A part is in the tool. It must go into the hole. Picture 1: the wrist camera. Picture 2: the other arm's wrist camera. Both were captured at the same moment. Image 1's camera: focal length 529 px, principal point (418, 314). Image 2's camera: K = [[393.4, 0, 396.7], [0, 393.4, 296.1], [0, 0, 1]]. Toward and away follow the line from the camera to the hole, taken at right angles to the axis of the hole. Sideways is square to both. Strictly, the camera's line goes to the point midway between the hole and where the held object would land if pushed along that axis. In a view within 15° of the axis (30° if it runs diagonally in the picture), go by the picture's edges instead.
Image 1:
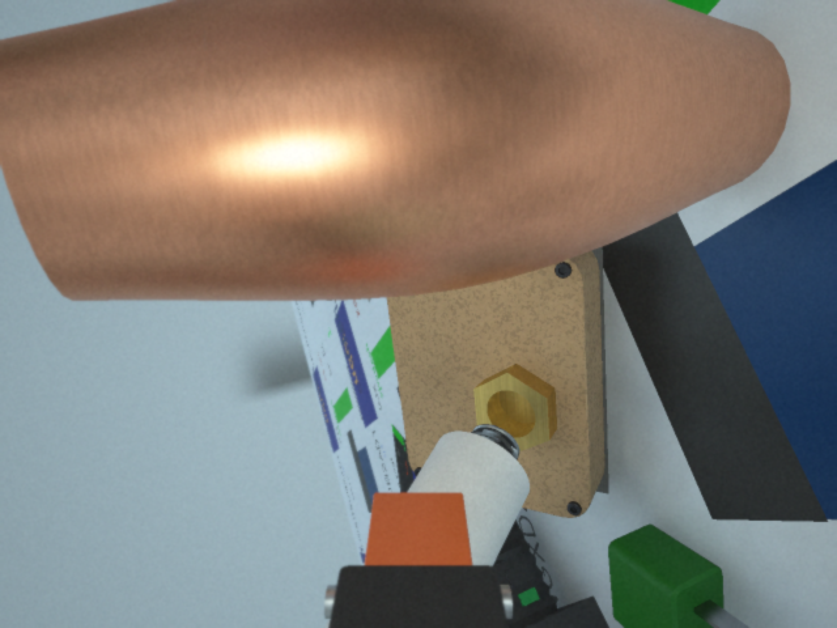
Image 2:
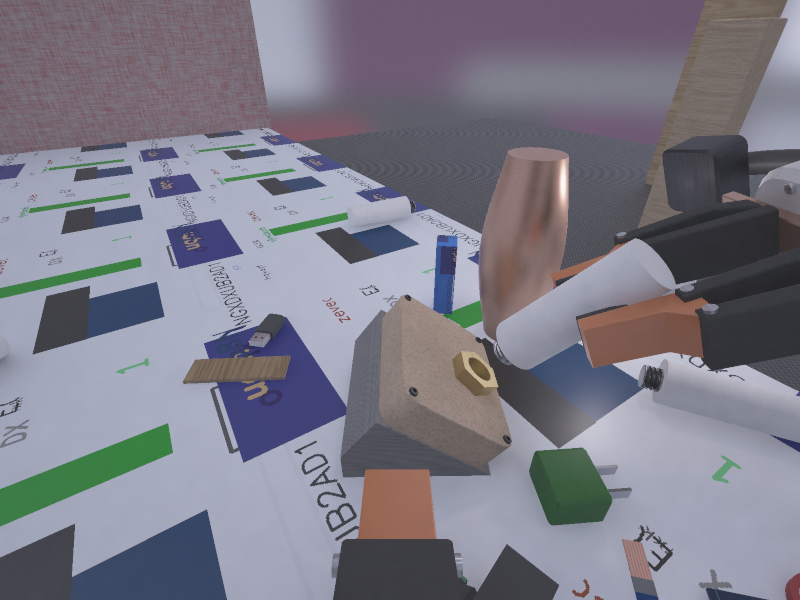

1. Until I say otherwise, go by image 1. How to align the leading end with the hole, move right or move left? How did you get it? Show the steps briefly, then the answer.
Leading end at (496, 441), hole at (510, 414)
Gap along the axis ≈ 17.4 mm
Pushed straight in, it lands at (517, 416)
Its miss has a component of 6.5 px right
Scale that way ≈ 3.14 px/mm
Offset = 6.5 / 3.14 = 2.1 mm
Answer: left

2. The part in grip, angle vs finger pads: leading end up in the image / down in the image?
up

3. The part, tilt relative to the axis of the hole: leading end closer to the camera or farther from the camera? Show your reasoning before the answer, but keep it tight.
Leading end at (496, 441)
10 mm back along its center line: (482, 466)
If it were straight, that would be at (482, 458)
The difference has a component of 7.6 px farther from the camera
At about 2.67 px/mm, that's 7.6 / 2.67 = 2.8 mm
Its back end leans asin(2.8 / 10) = 16° that way, so its leading end points closer to the camera
Answer: closer
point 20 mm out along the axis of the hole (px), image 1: (485, 443)
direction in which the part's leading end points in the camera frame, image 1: [0.50, -0.57, 0.66]
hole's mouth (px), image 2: (479, 368)
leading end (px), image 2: (503, 352)
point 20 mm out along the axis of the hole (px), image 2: (503, 347)
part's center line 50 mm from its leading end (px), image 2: (575, 309)
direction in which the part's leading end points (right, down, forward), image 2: [-0.50, 0.51, 0.70]
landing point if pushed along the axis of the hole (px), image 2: (482, 371)
